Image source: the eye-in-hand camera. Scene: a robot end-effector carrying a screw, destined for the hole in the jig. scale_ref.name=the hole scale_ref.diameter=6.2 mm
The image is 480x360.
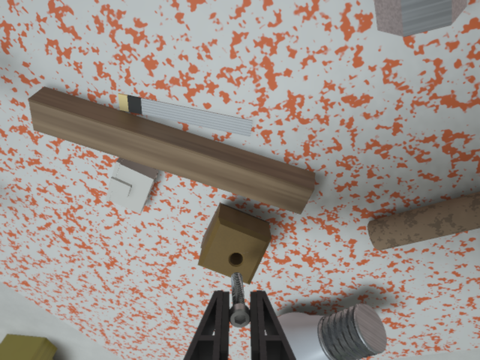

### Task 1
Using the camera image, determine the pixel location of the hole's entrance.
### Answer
(236, 259)

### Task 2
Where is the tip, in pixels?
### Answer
(236, 276)

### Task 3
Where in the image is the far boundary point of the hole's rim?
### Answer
(236, 265)

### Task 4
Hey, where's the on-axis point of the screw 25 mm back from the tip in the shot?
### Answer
(239, 312)

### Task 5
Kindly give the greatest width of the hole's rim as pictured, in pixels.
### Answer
13 px

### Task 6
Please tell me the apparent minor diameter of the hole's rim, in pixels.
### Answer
12 px

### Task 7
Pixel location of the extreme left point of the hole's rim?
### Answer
(229, 259)

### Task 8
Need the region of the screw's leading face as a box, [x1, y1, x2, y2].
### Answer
[231, 271, 242, 282]

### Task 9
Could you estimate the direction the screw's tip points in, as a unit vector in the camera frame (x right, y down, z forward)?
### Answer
[-0.05, -0.25, 0.97]

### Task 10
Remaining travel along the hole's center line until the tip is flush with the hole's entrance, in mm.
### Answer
11.1 mm

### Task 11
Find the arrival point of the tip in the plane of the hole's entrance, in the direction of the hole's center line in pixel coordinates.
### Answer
(236, 264)

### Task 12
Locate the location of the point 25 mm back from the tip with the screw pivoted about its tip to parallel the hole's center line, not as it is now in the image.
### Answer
(236, 311)

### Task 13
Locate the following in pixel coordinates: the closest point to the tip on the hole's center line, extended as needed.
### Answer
(236, 271)

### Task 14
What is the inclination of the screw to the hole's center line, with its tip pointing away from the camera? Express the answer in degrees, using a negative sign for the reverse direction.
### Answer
-1

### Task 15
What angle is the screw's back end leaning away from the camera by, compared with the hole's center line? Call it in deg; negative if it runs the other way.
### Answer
1

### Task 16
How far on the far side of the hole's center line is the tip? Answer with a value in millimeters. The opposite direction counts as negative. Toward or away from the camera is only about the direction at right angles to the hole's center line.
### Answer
2.8

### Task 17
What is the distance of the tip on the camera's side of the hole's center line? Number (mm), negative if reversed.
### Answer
-2.8

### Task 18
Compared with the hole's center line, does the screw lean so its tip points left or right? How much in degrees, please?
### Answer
Left, 3°

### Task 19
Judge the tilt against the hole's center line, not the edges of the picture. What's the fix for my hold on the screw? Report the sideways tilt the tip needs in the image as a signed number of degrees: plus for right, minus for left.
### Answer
3°

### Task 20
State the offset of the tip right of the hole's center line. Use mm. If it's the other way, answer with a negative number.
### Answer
0.3

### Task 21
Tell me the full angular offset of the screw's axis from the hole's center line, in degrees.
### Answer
3°
